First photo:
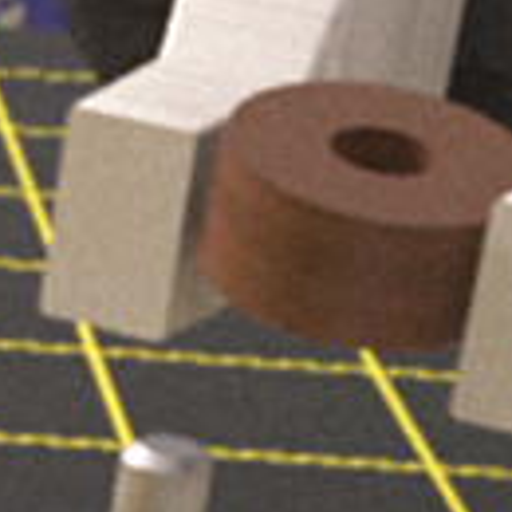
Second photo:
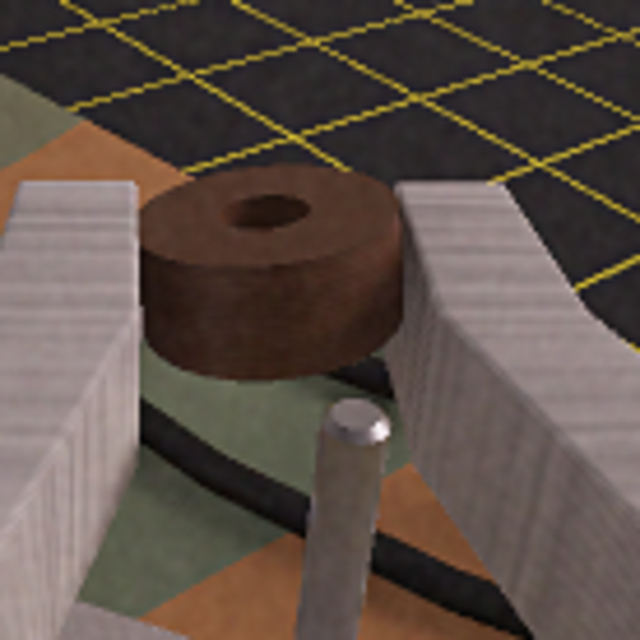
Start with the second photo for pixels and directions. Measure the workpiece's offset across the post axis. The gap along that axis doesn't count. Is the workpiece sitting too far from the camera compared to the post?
No
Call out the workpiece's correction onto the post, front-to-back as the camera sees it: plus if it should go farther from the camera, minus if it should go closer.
+6 mm
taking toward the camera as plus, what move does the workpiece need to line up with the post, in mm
-6 mm
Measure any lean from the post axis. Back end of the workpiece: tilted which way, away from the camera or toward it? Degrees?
Away from the camera, 7°
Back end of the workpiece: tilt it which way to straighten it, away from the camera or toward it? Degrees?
Toward the camera, 7°
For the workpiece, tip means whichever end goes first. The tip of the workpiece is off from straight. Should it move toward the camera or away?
away
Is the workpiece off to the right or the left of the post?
It's off to the left.
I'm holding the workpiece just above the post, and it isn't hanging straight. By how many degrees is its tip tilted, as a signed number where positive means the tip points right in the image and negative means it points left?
9°
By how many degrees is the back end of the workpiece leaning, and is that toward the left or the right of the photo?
9°, toward the left.
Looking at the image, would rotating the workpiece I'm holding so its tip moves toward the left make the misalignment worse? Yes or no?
No
